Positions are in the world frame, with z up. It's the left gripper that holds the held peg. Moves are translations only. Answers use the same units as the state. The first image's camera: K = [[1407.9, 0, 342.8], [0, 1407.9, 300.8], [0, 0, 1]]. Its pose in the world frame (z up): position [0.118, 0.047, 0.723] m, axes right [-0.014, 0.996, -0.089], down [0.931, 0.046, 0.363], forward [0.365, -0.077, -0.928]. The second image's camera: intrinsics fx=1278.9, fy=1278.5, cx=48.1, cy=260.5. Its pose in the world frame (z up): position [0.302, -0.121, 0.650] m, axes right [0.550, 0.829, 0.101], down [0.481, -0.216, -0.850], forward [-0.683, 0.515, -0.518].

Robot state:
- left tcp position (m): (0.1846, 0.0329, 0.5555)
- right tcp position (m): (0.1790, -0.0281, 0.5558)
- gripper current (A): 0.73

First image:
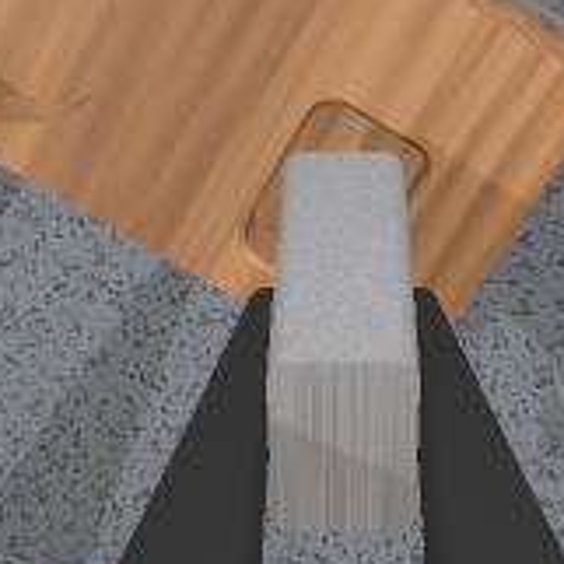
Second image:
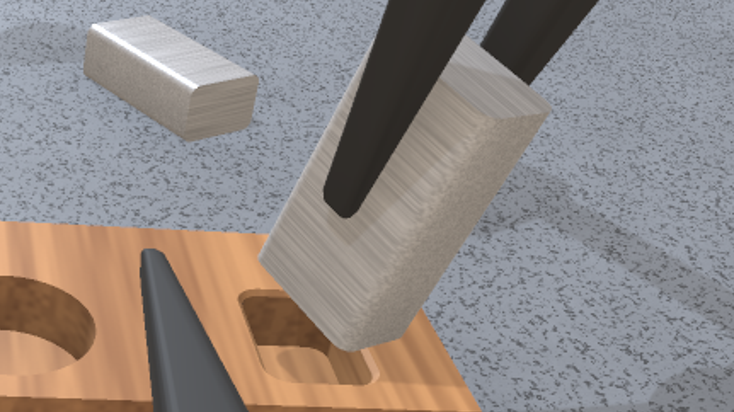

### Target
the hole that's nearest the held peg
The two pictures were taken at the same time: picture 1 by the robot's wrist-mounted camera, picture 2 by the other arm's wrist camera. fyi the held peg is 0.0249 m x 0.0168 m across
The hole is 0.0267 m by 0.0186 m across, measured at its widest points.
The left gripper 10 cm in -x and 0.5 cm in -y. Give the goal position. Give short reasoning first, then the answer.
Now at (0.1846, 0.0329, 0.5555)
Move by (-0.1000, -0.0050, 0.0000)
x: 0.1846 - 0.1000 = 0.0846
y: 0.0329 - 0.0050 = 0.0279
z: 0.5555 + 0.0000 = 0.5555
Answer: (0.0846, 0.0279, 0.5555)
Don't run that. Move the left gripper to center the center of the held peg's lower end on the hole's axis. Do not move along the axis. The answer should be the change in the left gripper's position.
(-0.0010, -0.0022, 0.0000)
